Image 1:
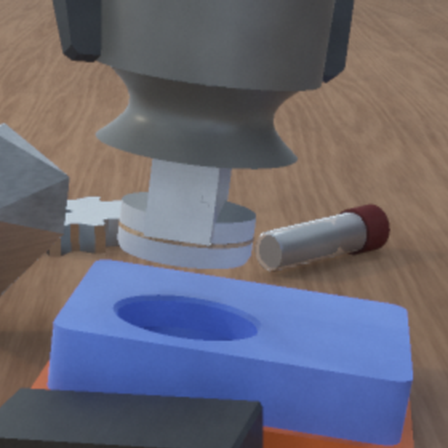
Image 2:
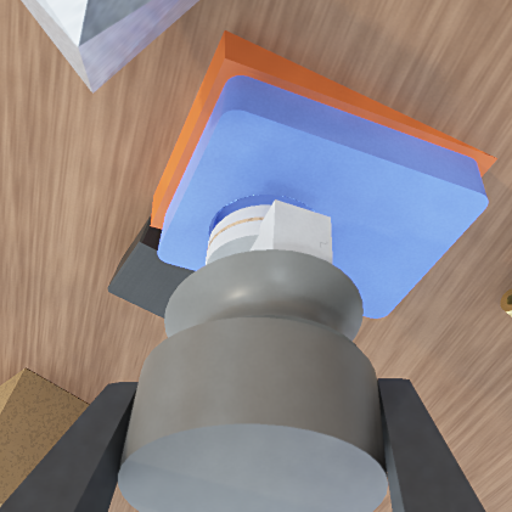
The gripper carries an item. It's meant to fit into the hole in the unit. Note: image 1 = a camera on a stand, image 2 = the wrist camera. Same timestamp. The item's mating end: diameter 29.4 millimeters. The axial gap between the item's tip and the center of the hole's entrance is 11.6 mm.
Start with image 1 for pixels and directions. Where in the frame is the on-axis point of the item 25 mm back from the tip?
[198, 137]
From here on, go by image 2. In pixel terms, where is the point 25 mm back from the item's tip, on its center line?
[262, 329]
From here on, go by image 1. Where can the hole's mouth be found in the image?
[187, 316]
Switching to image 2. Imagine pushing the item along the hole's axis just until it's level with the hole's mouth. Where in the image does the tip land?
[269, 210]
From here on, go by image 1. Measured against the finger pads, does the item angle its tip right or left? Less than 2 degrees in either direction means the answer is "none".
none
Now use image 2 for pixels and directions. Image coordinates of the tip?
[267, 244]
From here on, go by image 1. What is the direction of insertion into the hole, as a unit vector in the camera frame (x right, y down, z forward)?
[-0.13, 0.92, 0.37]
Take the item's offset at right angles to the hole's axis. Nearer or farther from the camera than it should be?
farther
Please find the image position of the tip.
[183, 252]
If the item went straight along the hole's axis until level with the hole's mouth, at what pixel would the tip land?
[176, 303]
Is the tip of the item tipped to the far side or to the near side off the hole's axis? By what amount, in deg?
1 degree to the near side
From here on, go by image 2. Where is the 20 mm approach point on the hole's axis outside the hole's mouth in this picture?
[264, 296]
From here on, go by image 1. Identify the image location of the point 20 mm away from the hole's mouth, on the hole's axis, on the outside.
[200, 226]
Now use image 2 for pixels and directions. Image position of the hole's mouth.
[268, 236]
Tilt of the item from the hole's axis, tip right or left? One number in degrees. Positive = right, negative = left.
0
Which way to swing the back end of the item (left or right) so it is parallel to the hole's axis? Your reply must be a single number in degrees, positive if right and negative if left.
0
